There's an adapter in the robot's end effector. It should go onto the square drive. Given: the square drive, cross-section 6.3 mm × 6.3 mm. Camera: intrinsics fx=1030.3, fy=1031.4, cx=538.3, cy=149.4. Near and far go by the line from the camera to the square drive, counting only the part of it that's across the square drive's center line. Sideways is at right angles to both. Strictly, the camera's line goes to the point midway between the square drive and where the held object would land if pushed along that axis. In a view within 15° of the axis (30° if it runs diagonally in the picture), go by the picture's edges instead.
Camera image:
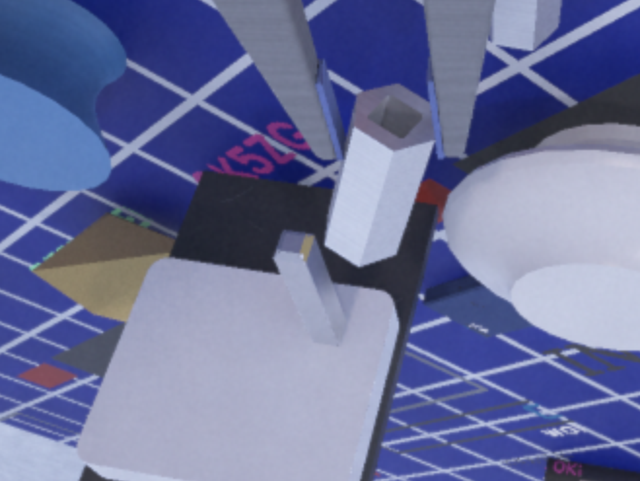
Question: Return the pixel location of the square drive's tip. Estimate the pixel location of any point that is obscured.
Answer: [292, 243]
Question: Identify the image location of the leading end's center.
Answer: [361, 234]
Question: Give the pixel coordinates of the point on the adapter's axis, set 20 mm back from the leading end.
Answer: [382, 163]
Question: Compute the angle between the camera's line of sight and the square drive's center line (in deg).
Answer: 30
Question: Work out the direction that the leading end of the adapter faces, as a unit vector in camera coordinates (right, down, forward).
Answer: [-0.29, 0.63, 0.72]
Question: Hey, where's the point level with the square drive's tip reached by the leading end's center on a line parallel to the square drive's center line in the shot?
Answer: [369, 260]
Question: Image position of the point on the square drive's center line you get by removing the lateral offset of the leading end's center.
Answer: [281, 216]
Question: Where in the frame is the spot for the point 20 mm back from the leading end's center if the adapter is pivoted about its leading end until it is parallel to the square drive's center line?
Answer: [344, 175]
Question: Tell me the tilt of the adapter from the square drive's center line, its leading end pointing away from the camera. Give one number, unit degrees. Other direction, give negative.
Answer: -1
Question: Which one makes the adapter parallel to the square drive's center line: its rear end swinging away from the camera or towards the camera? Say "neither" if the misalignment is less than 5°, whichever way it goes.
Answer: neither
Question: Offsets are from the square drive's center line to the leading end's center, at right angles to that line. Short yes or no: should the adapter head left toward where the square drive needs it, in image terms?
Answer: Yes
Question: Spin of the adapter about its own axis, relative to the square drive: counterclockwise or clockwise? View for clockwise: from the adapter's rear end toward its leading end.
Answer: Clockwise
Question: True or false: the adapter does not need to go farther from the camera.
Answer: False
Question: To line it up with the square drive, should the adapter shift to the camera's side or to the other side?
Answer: the other side
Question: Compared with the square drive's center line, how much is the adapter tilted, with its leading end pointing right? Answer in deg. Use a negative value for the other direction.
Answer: -19
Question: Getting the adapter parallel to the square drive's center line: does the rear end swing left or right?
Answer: Left
